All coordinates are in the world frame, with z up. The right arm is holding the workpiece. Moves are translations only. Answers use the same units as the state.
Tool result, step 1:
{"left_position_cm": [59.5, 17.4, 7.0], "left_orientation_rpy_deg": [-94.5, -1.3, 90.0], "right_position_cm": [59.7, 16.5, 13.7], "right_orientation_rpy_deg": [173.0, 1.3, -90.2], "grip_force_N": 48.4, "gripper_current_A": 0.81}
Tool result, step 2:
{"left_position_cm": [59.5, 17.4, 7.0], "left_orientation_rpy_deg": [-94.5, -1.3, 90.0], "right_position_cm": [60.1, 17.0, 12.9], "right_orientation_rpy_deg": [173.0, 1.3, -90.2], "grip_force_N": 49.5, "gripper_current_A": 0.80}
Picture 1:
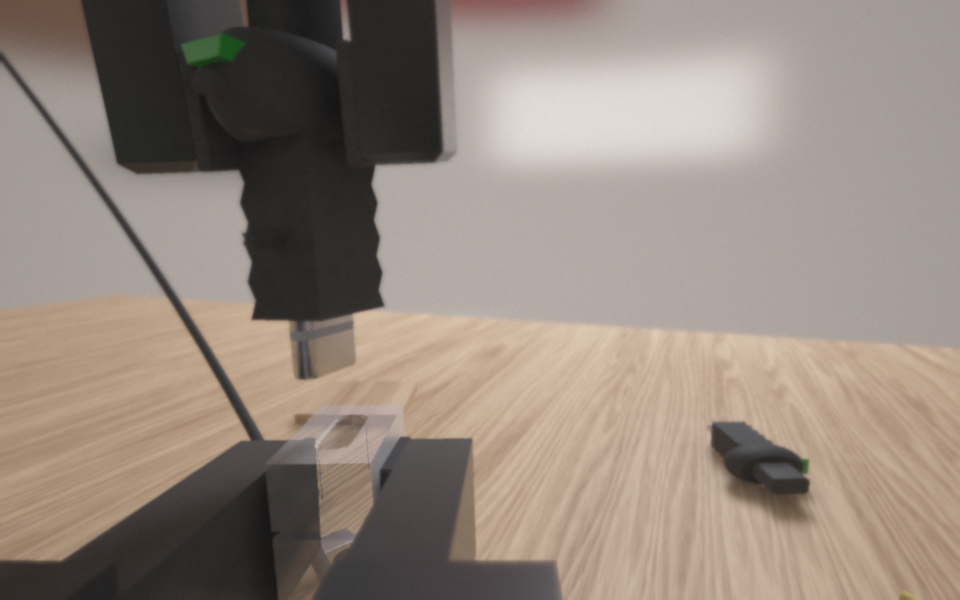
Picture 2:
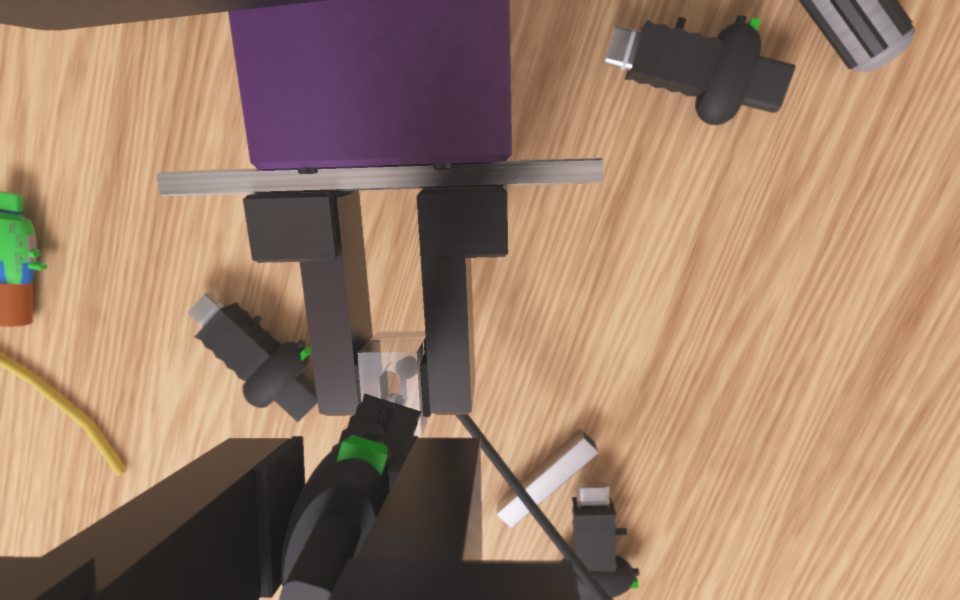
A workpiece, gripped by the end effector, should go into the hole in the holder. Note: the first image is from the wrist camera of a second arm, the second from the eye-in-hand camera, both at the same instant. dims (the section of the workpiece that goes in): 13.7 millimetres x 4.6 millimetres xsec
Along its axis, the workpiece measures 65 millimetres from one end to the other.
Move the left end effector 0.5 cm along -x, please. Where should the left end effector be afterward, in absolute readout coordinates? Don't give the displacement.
[59.0, 17.4, 7.0]
